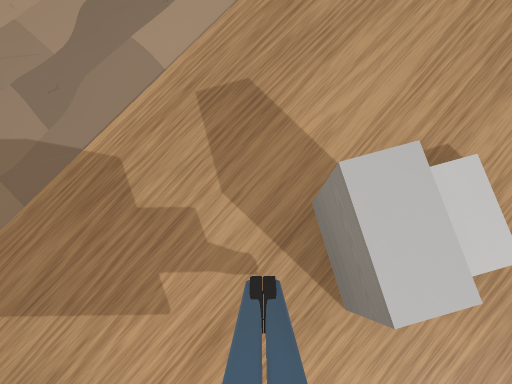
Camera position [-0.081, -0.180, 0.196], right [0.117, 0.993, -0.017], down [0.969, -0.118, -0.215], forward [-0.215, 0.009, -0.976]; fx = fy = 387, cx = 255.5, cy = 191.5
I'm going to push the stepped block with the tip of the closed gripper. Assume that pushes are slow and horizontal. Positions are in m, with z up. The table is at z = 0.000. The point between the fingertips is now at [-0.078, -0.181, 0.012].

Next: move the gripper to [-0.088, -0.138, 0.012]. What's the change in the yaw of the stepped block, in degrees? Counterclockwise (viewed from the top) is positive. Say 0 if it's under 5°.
0

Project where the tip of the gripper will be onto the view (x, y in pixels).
[350, 249]

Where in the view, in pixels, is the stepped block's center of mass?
[392, 235]

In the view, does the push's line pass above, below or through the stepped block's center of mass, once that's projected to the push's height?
Through it

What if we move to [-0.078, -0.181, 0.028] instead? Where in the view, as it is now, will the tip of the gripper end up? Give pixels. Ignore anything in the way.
[262, 283]

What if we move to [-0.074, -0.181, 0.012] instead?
[263, 290]

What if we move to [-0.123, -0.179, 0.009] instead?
[255, 190]

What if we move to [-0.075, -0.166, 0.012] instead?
[295, 285]

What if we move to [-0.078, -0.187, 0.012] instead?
[249, 284]

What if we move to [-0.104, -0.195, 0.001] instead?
[227, 233]
